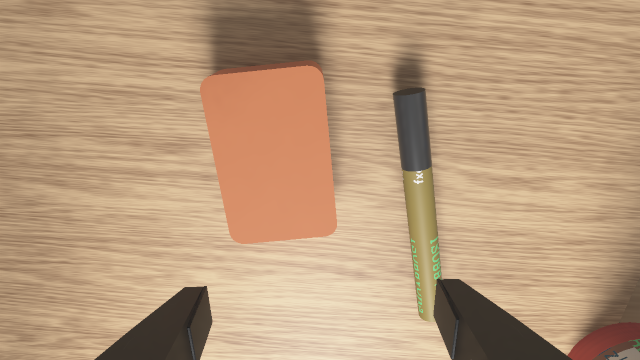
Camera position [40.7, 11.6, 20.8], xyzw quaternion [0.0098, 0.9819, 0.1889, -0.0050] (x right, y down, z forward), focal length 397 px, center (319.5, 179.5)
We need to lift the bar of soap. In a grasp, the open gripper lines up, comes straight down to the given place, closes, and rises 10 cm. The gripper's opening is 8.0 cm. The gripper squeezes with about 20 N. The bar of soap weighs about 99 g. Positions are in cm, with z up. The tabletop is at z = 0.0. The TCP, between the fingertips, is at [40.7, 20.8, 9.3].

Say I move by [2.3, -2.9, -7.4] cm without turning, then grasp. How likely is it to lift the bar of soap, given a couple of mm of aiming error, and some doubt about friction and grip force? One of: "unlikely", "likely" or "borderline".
likely

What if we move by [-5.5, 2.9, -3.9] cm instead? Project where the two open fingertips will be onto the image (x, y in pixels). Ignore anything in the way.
[353, 296] and [521, 291]

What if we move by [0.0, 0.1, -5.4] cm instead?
[237, 232] and [403, 227]
